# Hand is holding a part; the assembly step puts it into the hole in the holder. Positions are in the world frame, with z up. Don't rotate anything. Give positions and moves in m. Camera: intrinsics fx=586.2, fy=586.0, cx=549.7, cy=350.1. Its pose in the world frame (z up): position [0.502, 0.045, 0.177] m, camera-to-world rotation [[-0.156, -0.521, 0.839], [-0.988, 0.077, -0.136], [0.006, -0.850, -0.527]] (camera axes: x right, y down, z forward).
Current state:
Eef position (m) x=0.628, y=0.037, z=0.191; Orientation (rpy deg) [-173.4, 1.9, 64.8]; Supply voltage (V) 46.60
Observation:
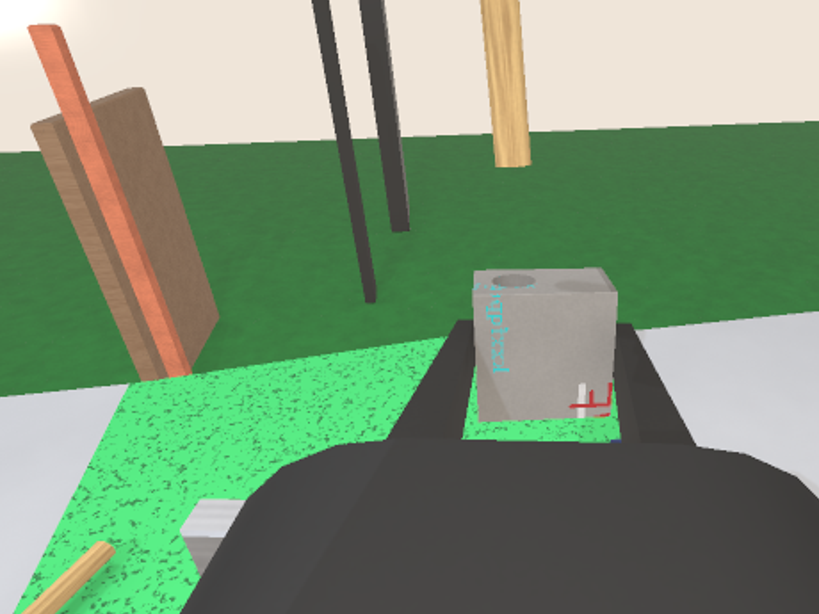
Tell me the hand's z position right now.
0.191 m

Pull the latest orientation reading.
[-173.4, 1.9, 64.8]
